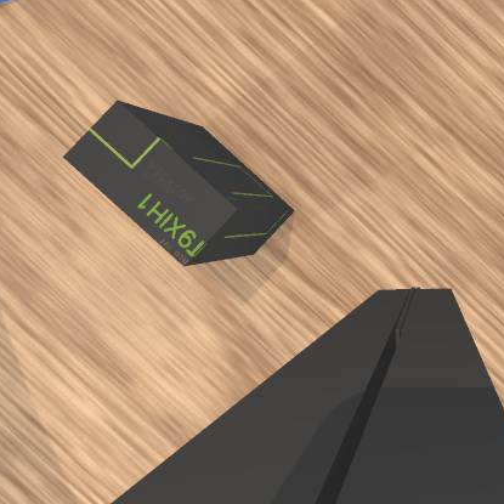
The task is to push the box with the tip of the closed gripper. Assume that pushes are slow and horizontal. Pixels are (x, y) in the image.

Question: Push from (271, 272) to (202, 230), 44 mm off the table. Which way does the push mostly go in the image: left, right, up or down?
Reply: left

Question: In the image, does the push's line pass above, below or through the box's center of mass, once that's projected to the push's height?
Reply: Below it

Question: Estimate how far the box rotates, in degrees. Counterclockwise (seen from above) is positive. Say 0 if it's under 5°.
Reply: -17
